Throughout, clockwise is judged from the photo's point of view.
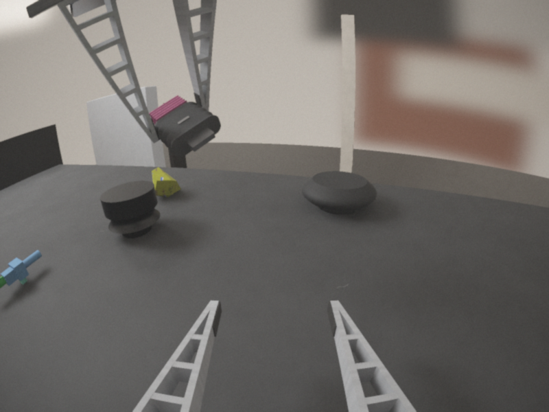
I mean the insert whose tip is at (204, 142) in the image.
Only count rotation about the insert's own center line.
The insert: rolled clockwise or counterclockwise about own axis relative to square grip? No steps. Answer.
counterclockwise
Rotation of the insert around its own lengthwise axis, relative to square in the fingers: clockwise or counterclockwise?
counterclockwise
